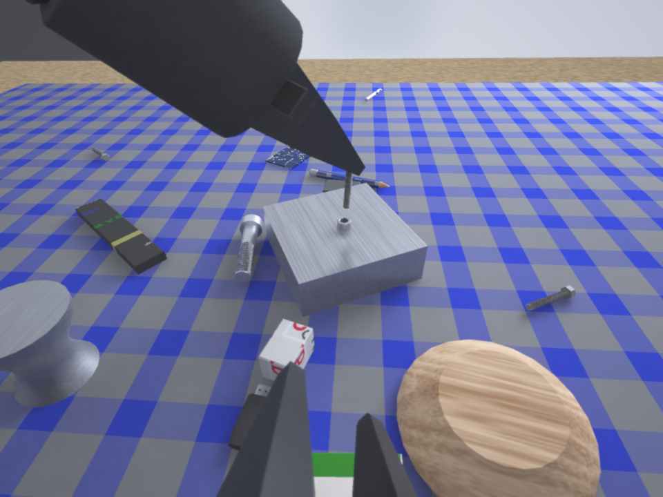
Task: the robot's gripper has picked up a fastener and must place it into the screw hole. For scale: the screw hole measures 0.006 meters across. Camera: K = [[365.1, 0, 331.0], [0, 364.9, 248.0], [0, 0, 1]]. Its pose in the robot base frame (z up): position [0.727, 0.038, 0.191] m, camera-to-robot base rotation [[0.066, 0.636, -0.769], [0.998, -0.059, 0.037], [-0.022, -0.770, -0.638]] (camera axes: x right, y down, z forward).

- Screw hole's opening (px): (344, 220)
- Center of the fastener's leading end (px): (346, 207)
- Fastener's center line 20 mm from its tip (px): (348, 181)
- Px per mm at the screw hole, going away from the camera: 0.8
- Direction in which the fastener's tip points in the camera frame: [-0.05, 0.80, 0.59]
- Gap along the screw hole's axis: 13 mm
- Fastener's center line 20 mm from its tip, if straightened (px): (346, 181)
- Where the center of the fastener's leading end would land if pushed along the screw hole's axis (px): (346, 221)
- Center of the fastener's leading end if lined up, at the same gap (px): (344, 205)
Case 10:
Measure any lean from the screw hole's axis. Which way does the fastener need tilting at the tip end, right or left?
Right
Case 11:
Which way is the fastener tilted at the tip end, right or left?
Left
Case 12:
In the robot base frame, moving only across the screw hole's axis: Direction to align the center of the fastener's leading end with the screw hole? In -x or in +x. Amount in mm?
-x, 2 mm
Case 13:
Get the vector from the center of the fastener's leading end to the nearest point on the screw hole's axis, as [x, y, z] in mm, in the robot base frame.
[-2.4, -1.4, 0.0]
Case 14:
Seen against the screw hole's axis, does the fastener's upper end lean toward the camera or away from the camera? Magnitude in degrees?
Away, 3 degrees
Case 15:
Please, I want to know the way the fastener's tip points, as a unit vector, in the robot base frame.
[0.05, -0.08, -1.00]
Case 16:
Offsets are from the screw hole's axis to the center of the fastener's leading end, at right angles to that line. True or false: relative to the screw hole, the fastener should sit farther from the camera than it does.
True
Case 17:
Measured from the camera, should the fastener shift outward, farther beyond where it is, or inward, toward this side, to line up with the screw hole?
Outward
